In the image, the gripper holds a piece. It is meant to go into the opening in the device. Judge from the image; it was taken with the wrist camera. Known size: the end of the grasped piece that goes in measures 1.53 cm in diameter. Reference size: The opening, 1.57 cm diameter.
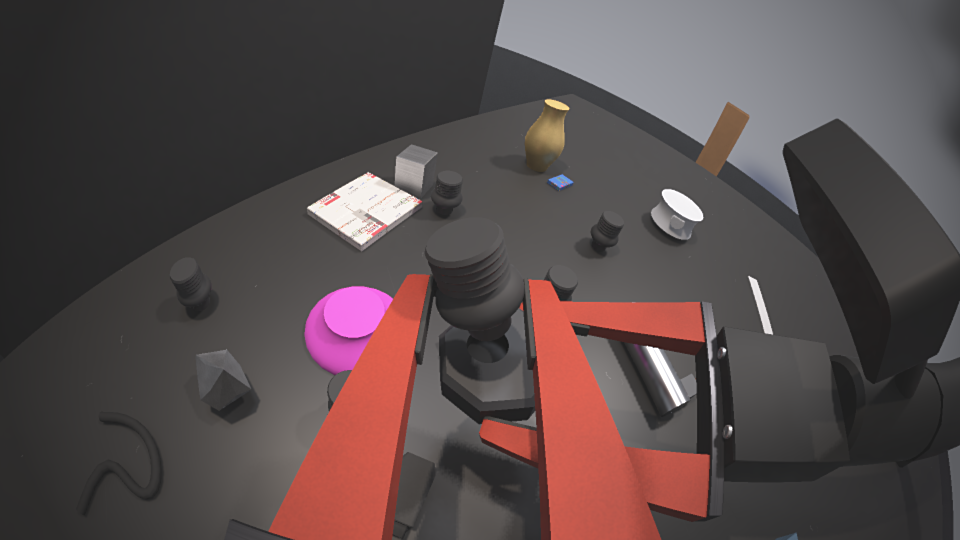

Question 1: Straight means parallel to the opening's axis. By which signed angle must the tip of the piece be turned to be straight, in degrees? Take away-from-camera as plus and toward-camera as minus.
+6°

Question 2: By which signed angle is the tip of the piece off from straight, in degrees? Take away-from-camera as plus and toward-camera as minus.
-6°

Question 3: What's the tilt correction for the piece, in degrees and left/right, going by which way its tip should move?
16° left

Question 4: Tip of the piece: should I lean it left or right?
Left.

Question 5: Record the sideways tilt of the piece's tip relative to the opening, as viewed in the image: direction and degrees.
Right, 16°
